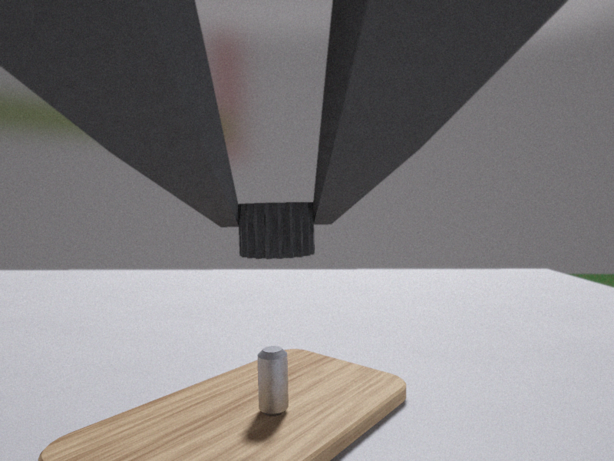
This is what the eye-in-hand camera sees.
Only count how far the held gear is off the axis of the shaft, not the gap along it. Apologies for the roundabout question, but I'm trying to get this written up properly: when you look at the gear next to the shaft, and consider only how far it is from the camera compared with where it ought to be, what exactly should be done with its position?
Move it farther from the camera
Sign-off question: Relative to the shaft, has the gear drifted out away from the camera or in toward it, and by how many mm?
In toward the camera, 2.0 mm
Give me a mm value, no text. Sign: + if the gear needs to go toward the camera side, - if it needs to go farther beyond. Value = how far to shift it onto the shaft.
-2.0
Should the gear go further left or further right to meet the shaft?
left
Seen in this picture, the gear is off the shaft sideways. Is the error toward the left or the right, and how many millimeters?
Toward the right, 2.7 mm
